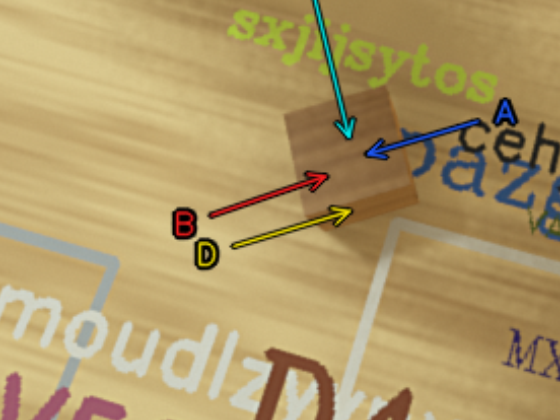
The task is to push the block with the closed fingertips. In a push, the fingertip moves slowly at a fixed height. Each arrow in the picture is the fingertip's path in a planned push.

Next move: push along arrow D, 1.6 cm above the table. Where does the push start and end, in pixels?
From [233, 246] to [349, 211]

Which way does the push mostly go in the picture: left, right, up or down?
right

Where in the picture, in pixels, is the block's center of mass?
[354, 160]

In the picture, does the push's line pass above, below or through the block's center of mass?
Below it

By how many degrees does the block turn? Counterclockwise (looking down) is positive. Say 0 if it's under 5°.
51
